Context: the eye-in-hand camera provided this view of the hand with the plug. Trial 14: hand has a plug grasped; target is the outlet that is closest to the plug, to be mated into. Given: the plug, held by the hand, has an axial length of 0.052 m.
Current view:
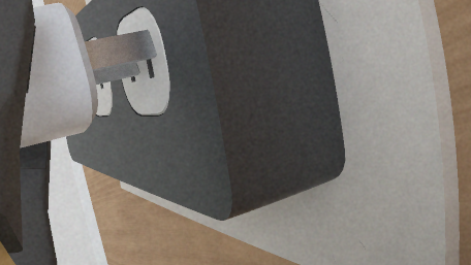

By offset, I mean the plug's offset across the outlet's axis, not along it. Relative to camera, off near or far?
Near
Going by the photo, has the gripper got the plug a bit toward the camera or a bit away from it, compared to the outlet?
A bit toward the camera, 4.8 mm.
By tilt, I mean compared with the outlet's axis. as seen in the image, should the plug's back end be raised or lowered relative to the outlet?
it should be raised.
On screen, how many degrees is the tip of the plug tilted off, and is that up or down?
2°, up
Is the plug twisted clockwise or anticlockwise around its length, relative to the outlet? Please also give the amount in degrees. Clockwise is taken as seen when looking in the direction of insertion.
13 degrees anticlockwise
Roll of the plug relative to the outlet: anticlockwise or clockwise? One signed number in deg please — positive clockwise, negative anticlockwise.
-13
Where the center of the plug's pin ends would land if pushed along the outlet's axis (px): (145, 53)
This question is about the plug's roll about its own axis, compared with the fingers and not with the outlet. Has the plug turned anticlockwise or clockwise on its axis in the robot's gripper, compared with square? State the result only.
Clockwise
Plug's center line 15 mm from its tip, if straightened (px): (82, 63)
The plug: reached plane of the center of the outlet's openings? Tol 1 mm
Yes
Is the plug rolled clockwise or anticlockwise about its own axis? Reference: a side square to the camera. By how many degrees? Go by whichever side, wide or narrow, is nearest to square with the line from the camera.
16 degrees anticlockwise
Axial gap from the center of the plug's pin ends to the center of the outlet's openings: 0.3 mm
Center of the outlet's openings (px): (139, 64)
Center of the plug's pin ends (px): (143, 53)
